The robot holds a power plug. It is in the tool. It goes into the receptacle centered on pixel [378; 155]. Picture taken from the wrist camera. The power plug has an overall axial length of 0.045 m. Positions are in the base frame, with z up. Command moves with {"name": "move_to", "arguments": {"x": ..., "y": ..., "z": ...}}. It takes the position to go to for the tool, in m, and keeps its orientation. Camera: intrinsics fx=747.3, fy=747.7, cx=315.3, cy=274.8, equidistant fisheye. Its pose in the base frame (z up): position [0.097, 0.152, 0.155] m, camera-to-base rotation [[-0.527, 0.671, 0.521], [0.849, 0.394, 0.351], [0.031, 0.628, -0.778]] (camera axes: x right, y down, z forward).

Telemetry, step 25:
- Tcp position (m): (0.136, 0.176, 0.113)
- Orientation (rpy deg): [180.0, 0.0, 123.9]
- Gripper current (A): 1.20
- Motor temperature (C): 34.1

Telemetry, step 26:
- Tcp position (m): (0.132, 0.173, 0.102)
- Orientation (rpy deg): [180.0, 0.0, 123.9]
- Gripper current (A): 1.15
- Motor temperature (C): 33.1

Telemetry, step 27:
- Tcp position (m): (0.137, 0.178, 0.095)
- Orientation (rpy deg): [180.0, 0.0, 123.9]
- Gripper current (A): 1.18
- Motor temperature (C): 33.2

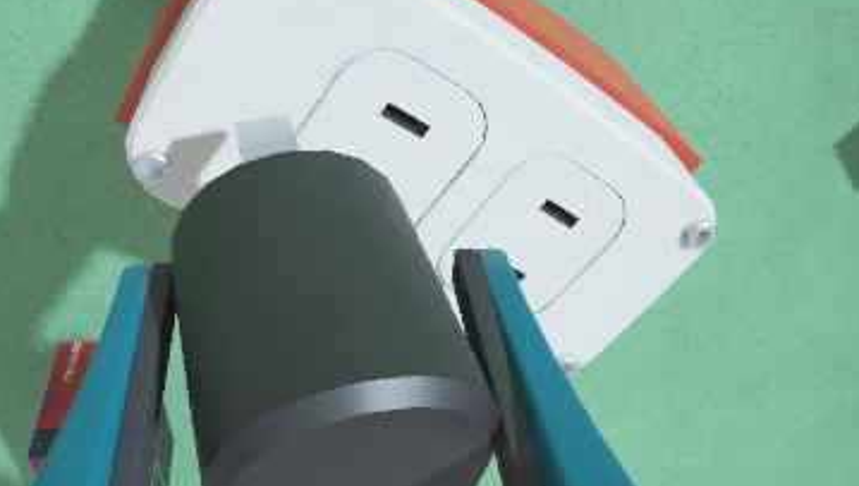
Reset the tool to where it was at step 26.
{"name": "move_to", "arguments": {"x": 0.132, "y": 0.173, "z": 0.102}}

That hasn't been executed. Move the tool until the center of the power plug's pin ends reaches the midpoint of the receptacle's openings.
{"name": "move_to", "arguments": {"x": 0.133, "y": 0.193, "z": 0.085}}
